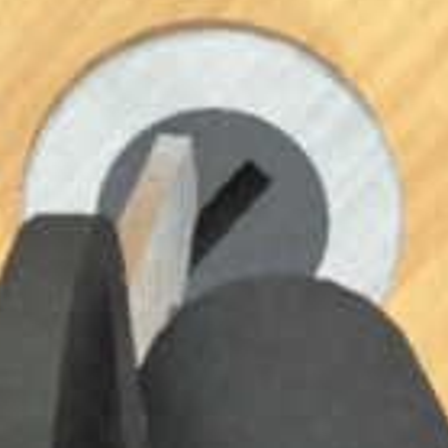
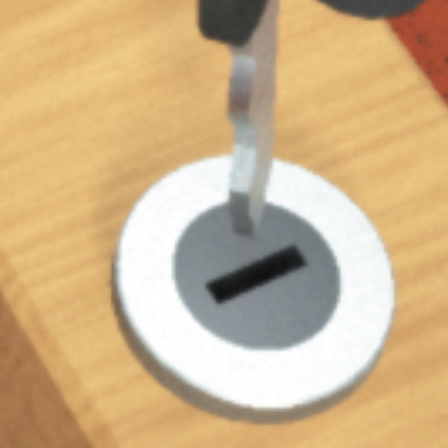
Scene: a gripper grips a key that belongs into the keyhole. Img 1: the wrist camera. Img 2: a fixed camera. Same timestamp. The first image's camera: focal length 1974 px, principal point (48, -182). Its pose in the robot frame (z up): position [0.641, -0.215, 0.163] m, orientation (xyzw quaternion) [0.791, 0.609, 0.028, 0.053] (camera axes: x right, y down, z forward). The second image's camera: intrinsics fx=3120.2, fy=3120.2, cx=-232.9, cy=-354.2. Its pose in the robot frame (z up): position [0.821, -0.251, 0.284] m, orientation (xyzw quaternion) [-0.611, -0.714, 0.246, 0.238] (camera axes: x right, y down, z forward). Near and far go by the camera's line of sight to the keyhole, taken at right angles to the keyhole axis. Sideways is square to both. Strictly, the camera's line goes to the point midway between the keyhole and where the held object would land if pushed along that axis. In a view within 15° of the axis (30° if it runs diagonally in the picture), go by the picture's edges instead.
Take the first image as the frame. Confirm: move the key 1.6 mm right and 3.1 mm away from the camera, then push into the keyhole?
Not yet. Swing the key's back end 8 degrees right and 3 degrees away from the camera, pivoting on its tip. Twist it 42 degrees clockwise, as seen from its back end. Then make that move, and guide it straight in.
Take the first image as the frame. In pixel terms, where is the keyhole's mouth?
(212, 222)
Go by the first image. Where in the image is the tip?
(180, 194)
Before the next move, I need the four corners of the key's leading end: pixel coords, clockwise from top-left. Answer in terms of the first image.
(165, 172), (195, 173), (196, 216), (166, 215)
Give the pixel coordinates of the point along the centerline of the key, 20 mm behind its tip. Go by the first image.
(140, 303)
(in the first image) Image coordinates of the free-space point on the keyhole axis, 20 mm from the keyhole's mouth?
(235, 343)
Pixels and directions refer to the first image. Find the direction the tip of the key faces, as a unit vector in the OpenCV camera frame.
[0.17, -0.10, 0.98]
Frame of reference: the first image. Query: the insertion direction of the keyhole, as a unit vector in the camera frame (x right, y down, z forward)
[0.02, -0.12, 0.99]
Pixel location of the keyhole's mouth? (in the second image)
(256, 274)
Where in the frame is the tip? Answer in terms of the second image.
(247, 223)
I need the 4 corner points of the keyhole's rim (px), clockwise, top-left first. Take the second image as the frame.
(204, 284), (294, 244), (308, 265), (217, 305)
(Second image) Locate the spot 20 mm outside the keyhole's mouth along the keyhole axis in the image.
(295, 156)
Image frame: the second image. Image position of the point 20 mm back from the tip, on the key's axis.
(251, 86)
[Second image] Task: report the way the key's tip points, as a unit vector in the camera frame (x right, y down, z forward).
[0.09, 0.70, 0.71]
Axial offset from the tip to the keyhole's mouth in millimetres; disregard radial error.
3.0 mm
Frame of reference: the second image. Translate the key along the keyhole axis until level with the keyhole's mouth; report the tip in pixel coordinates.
(242, 240)
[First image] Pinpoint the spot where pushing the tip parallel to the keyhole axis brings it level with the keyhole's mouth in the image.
(178, 180)
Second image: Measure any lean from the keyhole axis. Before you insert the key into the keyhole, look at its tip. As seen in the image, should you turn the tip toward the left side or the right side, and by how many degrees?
The left side, 9 degrees
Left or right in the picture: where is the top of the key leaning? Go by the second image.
Left
